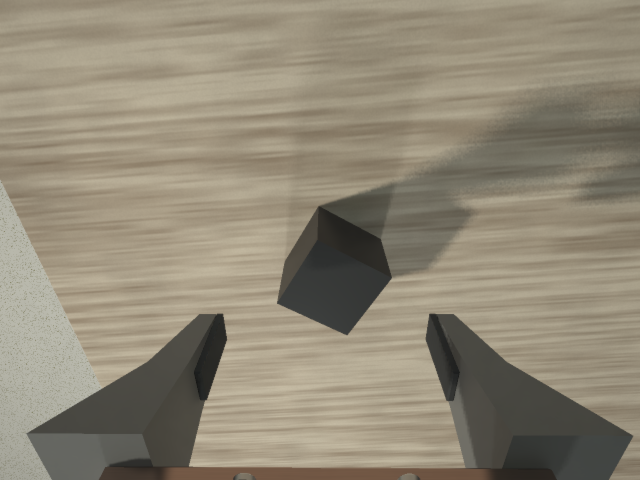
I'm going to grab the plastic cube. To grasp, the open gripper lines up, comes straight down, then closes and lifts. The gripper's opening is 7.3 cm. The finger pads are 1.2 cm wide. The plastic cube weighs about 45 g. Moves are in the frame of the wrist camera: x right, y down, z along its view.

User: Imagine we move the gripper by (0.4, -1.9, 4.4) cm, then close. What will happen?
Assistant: It's held firmly, and lifts cleanly.
